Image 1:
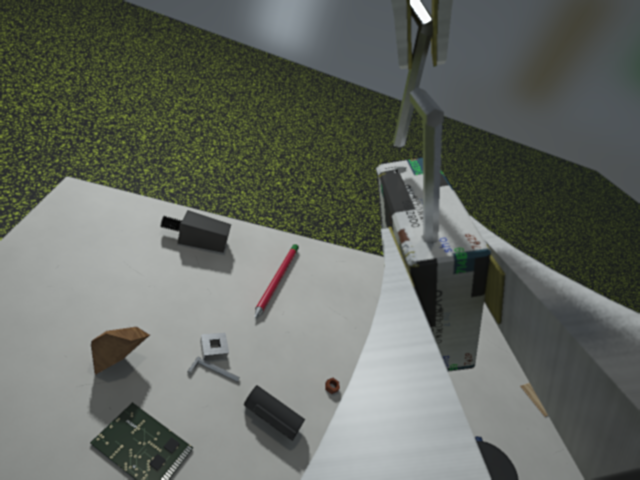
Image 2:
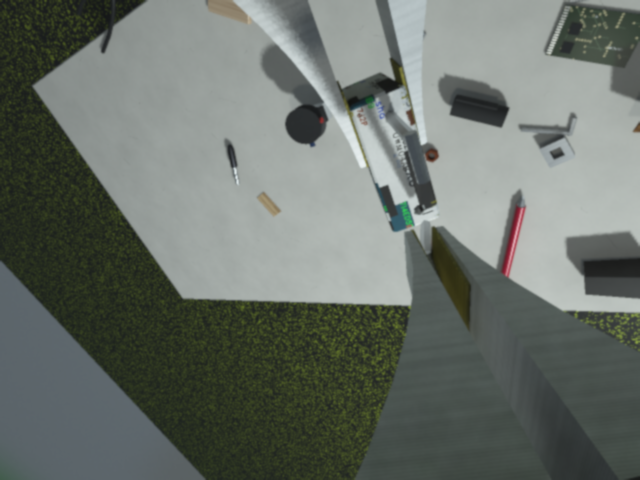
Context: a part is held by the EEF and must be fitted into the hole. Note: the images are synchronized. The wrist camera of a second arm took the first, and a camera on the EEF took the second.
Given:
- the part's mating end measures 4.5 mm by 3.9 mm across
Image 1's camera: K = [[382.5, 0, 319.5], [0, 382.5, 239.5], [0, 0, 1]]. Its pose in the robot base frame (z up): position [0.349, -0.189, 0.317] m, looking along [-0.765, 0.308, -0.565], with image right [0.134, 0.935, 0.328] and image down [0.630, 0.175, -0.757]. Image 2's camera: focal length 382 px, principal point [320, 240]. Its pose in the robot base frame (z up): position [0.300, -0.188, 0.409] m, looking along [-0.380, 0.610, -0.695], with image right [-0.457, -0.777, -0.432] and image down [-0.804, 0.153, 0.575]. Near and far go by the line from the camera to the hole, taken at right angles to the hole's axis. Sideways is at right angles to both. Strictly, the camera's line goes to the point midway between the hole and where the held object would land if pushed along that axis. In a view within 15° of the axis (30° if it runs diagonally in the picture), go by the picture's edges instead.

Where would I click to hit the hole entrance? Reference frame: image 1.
[400, 169]
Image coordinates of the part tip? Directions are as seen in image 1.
[398, 144]
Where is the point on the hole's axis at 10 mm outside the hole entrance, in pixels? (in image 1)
[399, 145]
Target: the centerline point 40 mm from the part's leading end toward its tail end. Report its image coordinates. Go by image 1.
[425, 30]
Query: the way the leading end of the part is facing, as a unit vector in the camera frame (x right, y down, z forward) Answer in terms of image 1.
[-0.03, 0.62, 0.78]
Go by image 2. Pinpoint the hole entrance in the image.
[419, 209]
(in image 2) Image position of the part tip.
[425, 224]
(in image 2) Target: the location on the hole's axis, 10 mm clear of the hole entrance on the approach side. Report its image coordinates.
[424, 219]
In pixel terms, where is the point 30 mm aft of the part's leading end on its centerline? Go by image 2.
[426, 247]
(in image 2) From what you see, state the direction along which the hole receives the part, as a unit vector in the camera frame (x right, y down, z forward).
[-0.01, -0.48, 0.88]
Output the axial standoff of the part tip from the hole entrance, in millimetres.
9.0 mm
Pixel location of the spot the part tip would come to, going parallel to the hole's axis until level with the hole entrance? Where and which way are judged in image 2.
[420, 215]
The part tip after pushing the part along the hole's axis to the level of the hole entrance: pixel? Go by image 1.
[399, 165]
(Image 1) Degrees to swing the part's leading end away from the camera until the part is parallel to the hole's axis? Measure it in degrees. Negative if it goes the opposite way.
-13
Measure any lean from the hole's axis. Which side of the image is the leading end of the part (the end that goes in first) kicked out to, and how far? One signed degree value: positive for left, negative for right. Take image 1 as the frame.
13°
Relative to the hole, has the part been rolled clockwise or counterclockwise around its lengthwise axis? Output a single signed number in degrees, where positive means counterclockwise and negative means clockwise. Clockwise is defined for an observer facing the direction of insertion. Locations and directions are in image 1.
2
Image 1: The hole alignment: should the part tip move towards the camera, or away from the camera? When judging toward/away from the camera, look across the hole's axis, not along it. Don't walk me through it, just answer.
Towards
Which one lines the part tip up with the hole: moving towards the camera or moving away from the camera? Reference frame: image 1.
Towards
